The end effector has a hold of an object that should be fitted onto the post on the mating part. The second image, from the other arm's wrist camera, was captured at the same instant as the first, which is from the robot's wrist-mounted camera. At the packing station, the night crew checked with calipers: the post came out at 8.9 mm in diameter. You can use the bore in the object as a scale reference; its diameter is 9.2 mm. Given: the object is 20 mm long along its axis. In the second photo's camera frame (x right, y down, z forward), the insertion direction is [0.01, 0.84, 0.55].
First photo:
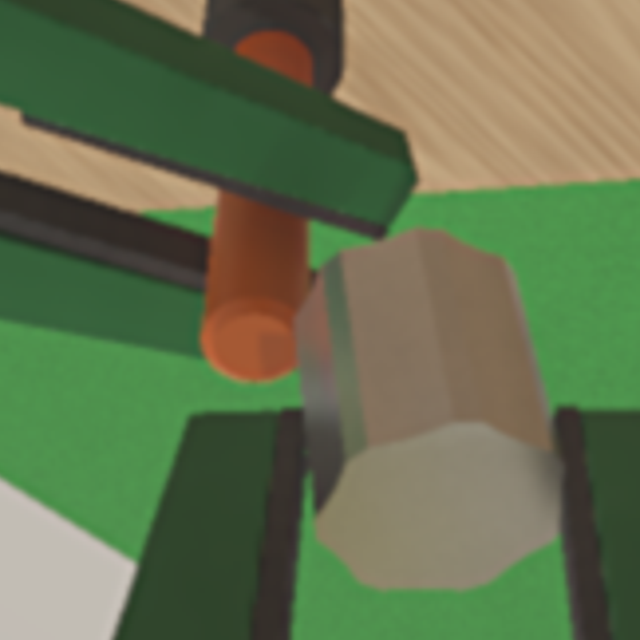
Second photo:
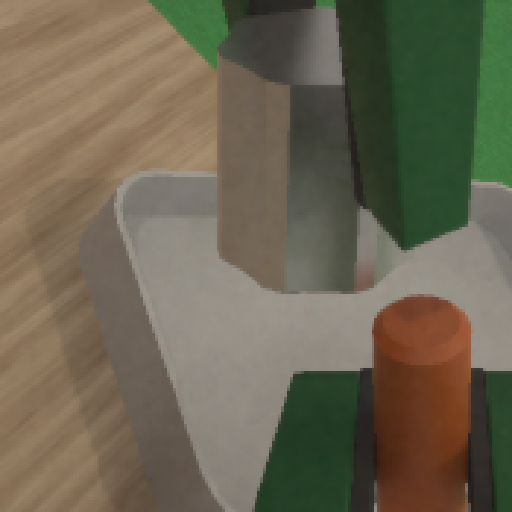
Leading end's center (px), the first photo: (407, 311)
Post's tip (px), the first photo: (255, 348)
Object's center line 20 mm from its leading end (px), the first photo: (443, 510)
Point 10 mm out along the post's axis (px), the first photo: (250, 430)
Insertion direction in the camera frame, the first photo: [-0.04, -0.46, 0.89]
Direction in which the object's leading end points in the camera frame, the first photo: [-0.12, -0.57, 0.81]
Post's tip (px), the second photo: (421, 321)
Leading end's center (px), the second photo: (315, 243)
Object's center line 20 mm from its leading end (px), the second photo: (323, 46)
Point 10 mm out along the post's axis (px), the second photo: (421, 232)
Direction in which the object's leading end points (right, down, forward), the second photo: [-0.06, 0.90, 0.43]
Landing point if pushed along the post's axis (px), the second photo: (316, 256)
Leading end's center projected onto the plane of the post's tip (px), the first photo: (406, 299)

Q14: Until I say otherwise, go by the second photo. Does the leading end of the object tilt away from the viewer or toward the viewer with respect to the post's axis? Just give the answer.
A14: Toward

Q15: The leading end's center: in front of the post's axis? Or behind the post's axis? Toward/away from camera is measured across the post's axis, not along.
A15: Behind

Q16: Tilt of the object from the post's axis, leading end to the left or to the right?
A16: Left

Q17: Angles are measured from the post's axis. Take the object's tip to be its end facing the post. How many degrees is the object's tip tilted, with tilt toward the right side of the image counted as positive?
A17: -4.5°

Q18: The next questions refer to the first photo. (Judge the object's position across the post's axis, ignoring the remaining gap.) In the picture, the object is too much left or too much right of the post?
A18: Too much right

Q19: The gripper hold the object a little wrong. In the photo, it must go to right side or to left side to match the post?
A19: Left side

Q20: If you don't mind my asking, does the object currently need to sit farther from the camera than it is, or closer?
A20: farther

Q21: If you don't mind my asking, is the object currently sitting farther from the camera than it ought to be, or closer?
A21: closer
